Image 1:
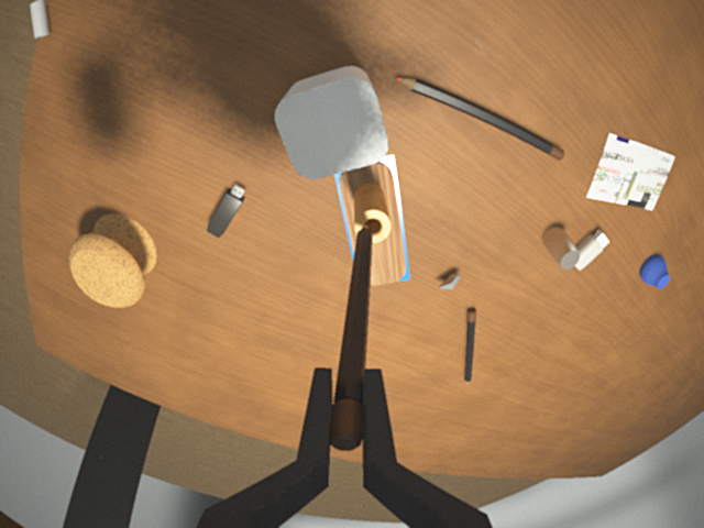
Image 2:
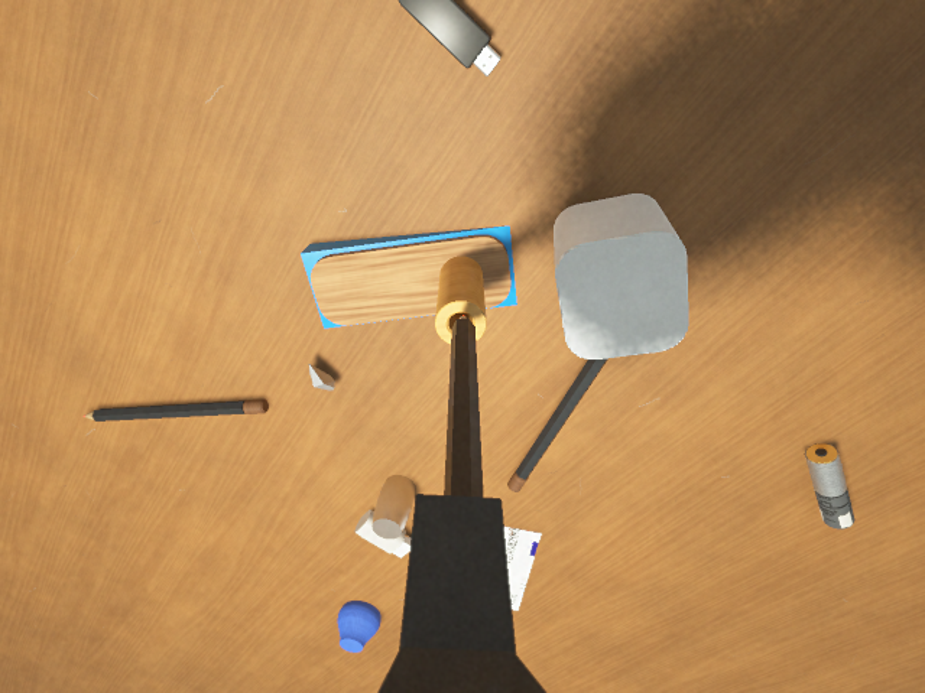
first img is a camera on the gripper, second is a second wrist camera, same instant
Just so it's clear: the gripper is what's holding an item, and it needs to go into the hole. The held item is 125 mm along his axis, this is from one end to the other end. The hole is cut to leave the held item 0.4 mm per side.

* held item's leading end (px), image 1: (365, 225)
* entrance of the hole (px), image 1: (372, 227)
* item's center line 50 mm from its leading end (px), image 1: (360, 278)
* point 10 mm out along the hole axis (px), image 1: (373, 235)
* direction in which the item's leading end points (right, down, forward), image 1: [0.07, -0.51, 0.85]
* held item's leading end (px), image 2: (463, 316)
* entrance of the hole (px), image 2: (460, 324)
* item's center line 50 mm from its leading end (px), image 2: (463, 386)
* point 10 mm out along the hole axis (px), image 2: (460, 337)
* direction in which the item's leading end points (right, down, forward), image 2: [0.00, -0.45, 0.89]
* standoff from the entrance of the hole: 0 mm
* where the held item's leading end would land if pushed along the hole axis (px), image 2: (463, 315)
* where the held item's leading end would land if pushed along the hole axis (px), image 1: (365, 225)
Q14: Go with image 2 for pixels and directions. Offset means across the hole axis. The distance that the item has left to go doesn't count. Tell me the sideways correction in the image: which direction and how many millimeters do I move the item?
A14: Left, 1 mm
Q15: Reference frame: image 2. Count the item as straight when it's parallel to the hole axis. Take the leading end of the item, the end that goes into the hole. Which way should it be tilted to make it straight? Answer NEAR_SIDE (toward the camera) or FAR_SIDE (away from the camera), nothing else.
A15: NEAR_SIDE
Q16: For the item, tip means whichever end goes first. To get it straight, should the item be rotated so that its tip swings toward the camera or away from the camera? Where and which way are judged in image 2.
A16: Toward the camera
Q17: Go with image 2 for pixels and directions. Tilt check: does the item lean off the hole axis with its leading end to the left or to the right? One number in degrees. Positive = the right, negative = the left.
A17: 0.0
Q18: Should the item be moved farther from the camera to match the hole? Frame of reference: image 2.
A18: Yes
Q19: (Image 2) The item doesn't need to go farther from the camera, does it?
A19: Yes, it does.
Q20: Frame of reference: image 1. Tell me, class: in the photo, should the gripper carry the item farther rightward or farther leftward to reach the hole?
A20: It should carry it farther rightward.
